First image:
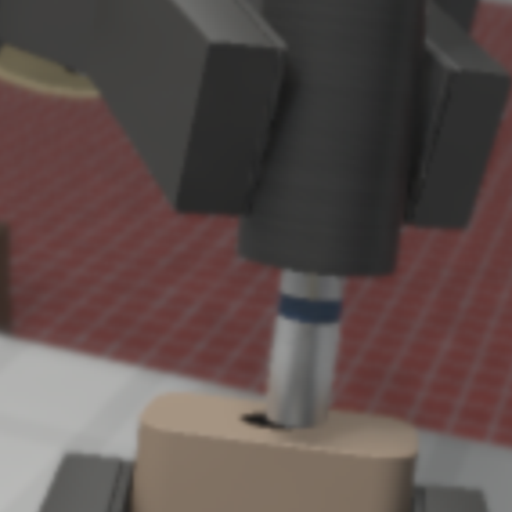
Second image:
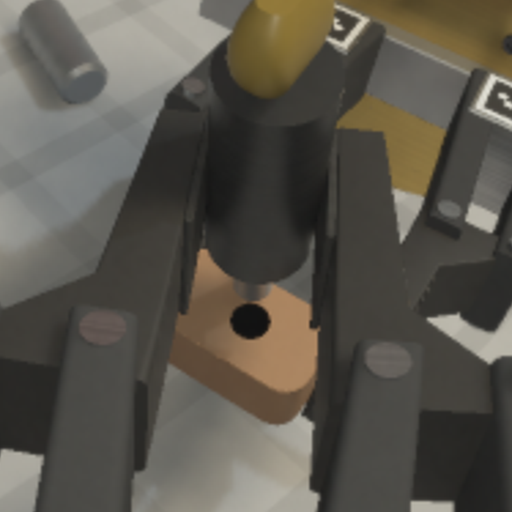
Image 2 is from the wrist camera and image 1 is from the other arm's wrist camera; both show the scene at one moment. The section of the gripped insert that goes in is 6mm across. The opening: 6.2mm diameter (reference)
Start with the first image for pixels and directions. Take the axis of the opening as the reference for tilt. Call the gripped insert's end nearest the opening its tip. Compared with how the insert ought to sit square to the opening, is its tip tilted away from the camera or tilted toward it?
Away from the camera
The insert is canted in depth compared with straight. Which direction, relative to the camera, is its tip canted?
Away from the camera
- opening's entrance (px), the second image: (250, 321)
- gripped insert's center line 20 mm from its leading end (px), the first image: (321, 209)
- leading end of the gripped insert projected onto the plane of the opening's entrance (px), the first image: (293, 436)
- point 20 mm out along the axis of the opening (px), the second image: (257, 265)
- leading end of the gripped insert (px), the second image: (252, 285)
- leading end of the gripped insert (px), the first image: (295, 418)
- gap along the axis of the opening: 2 mm
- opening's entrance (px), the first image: (270, 421)
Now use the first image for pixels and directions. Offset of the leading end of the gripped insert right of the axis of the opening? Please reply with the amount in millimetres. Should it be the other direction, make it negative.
2
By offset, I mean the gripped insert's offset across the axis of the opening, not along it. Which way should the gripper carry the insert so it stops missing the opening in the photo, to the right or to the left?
It should carry it to the left.
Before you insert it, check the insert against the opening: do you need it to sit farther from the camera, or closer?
Farther
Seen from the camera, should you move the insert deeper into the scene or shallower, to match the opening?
Deeper
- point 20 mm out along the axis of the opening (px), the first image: (291, 219)
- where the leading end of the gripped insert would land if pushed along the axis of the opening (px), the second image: (252, 289)
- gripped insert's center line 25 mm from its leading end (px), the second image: (263, 201)
